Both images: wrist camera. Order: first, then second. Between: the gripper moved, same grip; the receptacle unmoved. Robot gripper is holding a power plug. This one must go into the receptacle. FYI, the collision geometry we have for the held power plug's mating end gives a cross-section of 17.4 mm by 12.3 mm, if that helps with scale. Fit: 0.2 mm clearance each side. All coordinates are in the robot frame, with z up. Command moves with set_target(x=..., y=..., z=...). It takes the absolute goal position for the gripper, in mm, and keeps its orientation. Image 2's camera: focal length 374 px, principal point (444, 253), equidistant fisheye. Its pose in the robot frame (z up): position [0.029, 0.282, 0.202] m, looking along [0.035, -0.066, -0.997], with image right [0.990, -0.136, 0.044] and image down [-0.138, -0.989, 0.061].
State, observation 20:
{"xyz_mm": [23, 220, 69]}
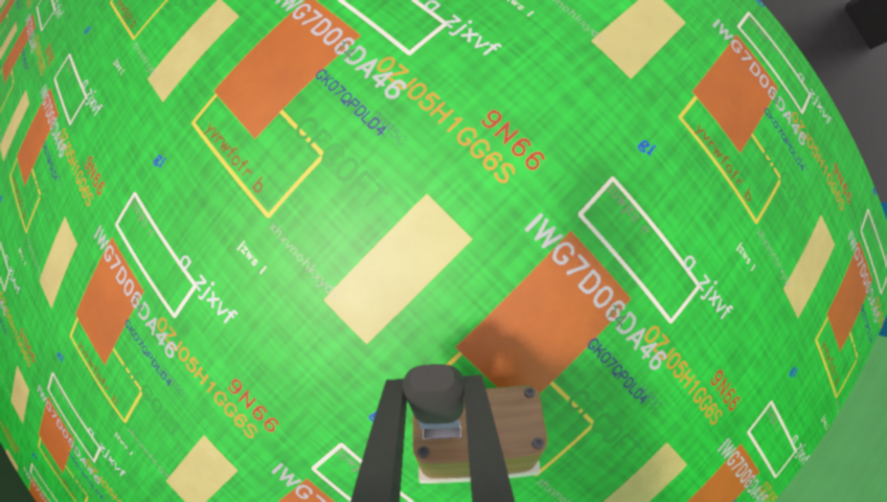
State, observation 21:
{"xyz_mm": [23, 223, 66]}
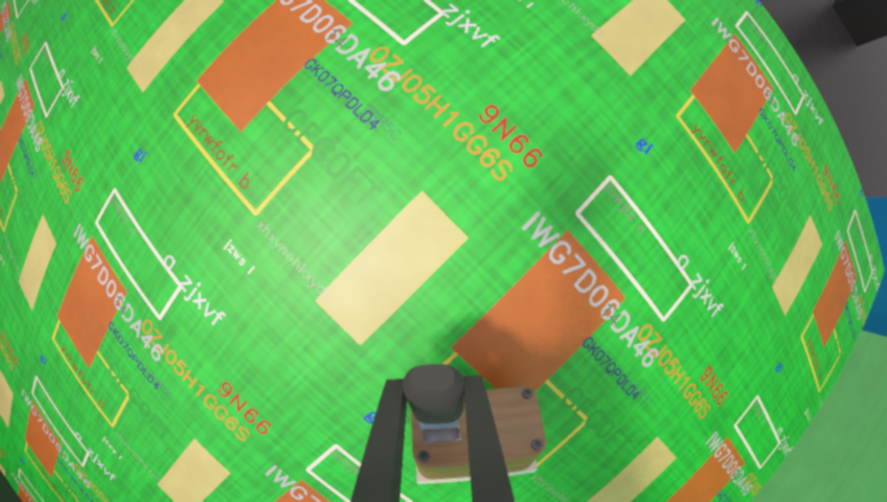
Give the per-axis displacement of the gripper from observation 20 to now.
[0, 3, -3]
